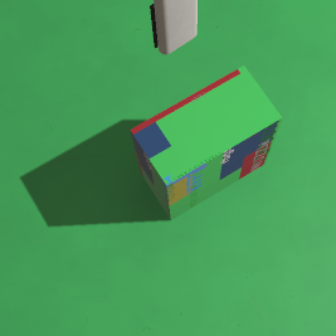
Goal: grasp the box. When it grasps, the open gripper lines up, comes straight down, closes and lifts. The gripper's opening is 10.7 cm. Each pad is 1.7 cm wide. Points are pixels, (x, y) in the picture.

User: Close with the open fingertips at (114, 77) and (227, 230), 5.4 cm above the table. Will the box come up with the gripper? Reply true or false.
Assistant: true
